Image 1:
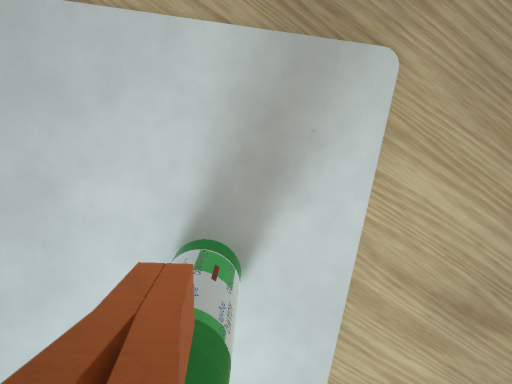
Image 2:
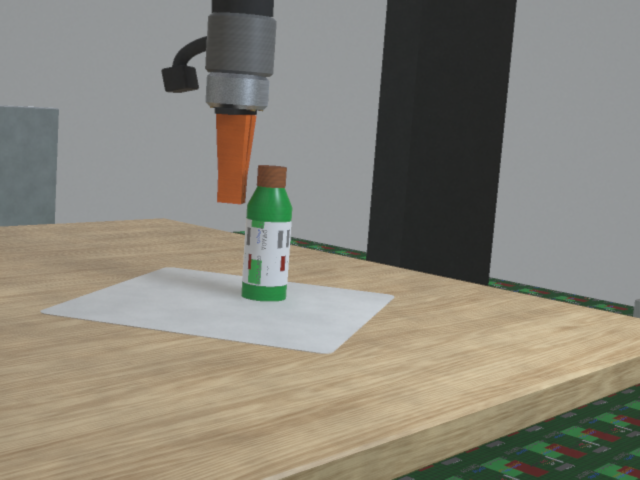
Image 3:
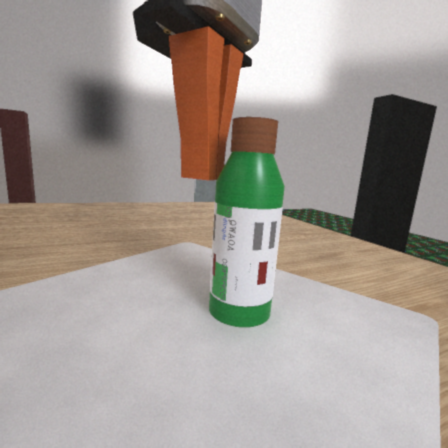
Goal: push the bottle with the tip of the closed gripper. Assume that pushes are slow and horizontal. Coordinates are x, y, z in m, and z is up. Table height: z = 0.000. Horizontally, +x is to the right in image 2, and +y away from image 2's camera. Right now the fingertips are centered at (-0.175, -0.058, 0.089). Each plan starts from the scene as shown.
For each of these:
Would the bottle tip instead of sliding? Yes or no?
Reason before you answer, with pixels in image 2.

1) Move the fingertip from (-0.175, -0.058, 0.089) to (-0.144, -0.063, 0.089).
Center of mass: (267, 240)
Path: (231, 202) to (262, 205)
The push is 0.089 m up, and the edge of the base is 0.022 m past the center of mass.
Tipping takes table friction over about 0.2, and most tables have more.
Answer: Yes

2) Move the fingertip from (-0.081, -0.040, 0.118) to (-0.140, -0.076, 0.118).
Center of mass: (267, 240)
Path: (329, 178) to (267, 177)
The push is 0.118 m up, and the edge of the base is 0.022 m past the center of mass.
Tipping takes table friction over about 0.2, and most tables have more.
Answer: Yes
